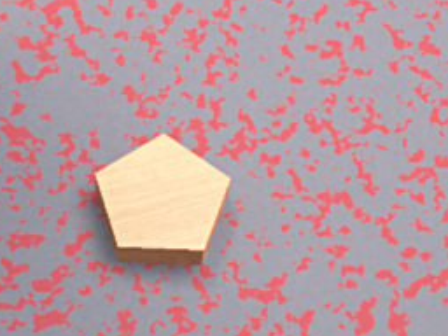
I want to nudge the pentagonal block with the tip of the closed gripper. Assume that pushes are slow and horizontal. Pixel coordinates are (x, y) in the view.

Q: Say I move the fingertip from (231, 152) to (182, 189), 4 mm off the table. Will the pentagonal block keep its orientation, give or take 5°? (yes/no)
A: yes
